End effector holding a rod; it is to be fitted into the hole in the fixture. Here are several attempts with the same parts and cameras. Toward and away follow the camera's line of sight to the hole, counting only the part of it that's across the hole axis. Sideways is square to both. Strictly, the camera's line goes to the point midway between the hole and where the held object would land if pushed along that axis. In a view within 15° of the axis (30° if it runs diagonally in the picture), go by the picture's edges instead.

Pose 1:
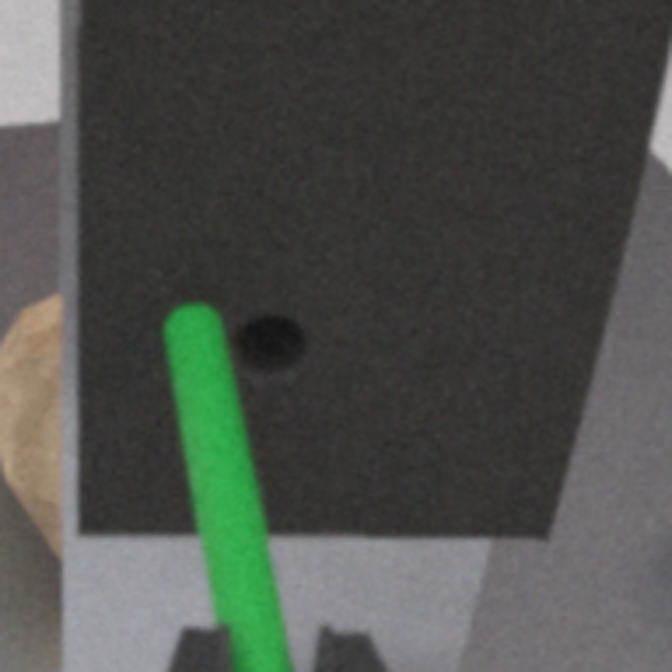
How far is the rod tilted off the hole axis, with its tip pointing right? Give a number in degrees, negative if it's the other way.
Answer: -3

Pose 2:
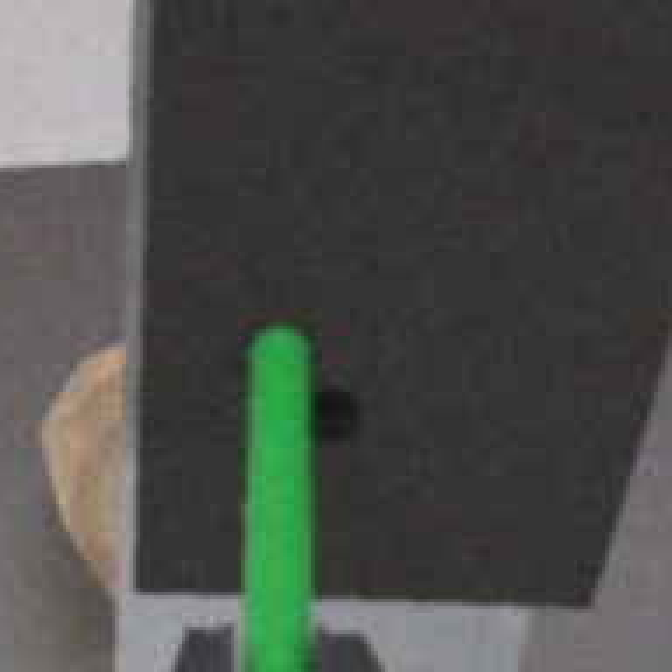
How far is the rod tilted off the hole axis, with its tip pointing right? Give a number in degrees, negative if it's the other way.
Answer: 3

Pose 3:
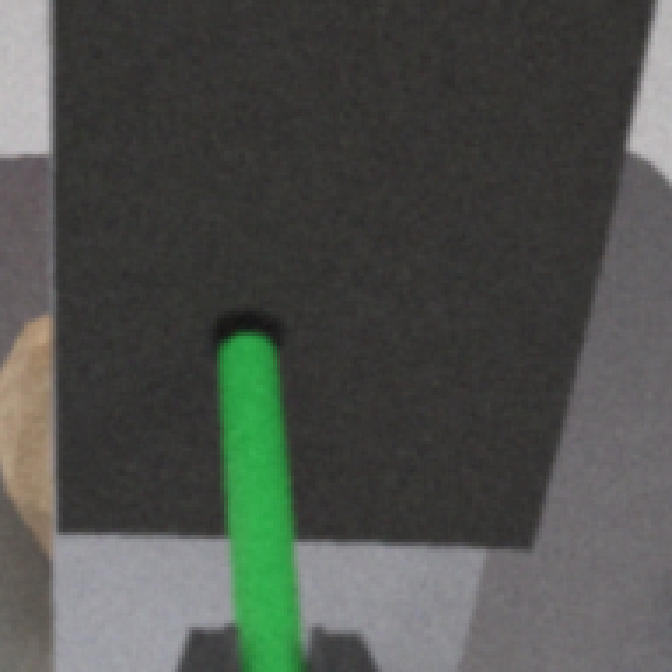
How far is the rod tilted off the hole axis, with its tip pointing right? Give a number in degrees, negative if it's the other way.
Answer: 0

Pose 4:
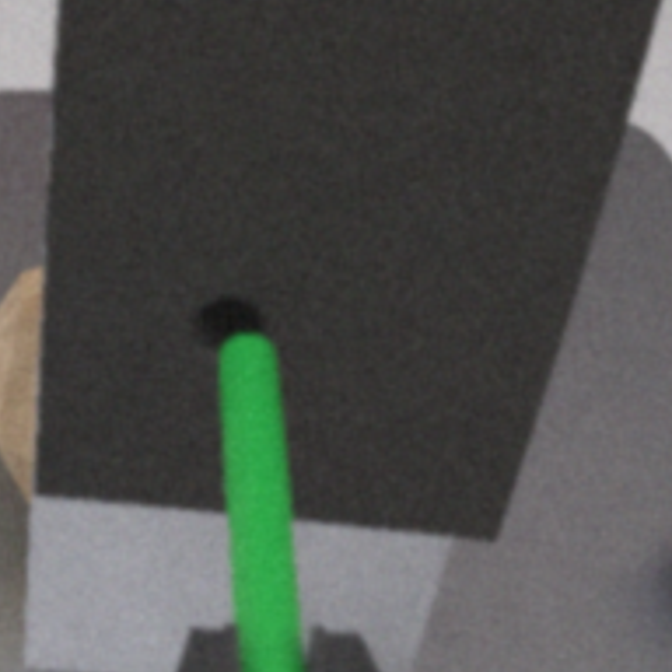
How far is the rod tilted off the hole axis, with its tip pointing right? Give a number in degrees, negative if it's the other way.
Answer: -2

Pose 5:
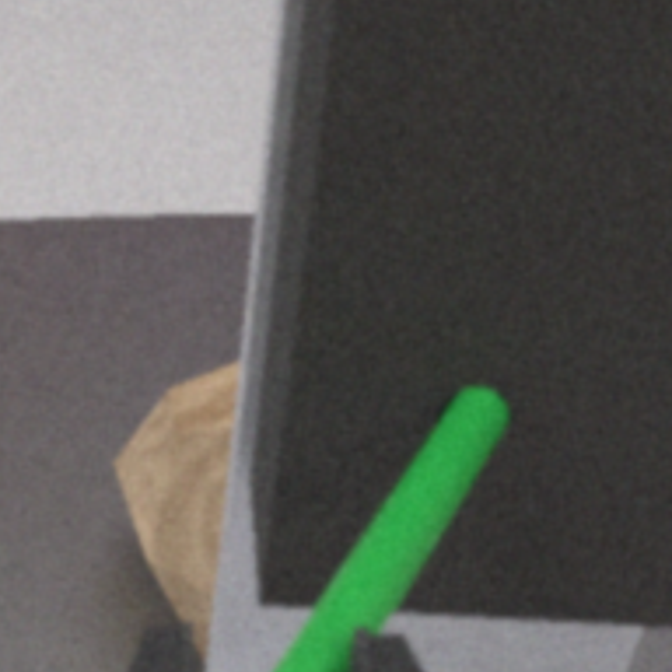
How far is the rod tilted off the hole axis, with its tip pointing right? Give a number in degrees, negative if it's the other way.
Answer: 24

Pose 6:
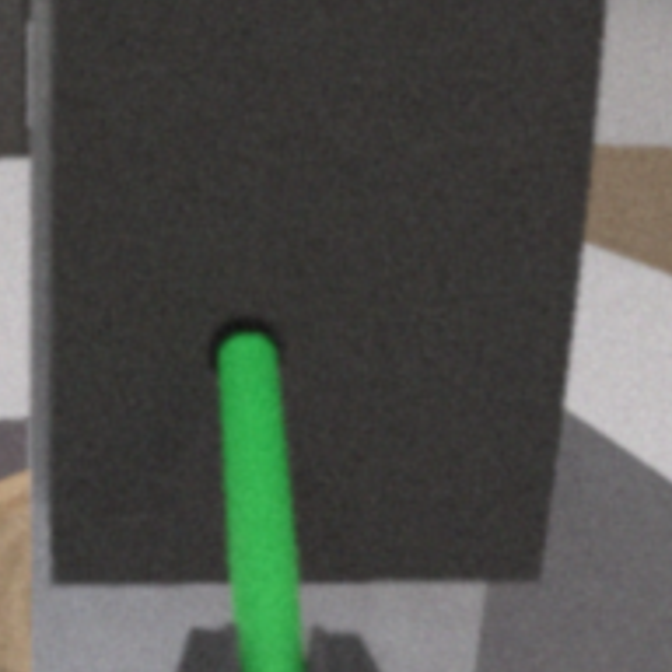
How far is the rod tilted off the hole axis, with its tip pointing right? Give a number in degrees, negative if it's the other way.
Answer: 12

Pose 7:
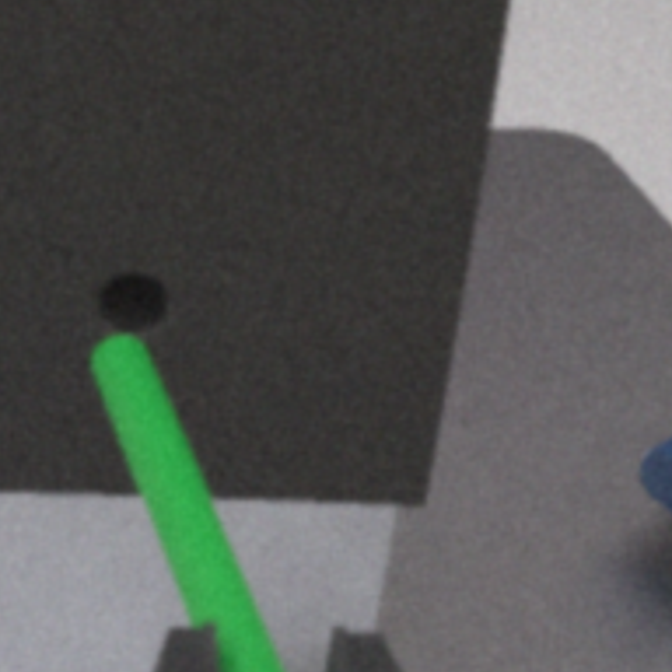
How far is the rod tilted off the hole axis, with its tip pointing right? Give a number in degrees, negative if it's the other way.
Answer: -14

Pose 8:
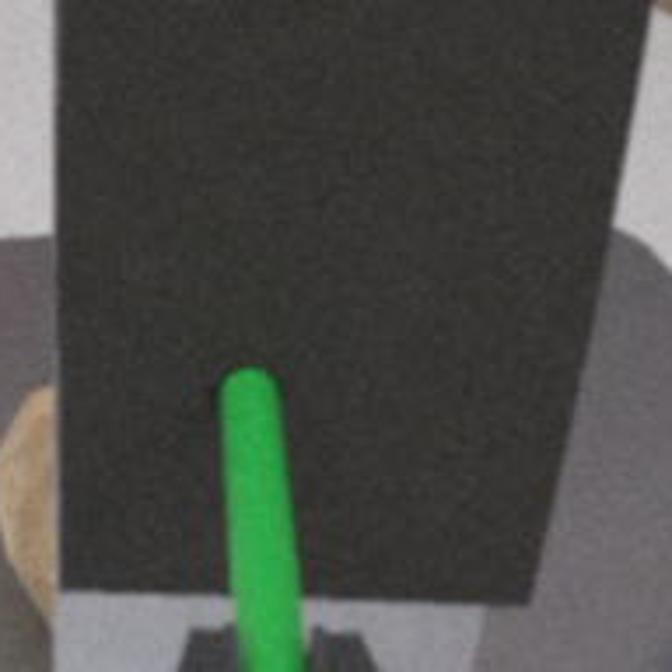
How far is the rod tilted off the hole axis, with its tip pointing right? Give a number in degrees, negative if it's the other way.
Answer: 0
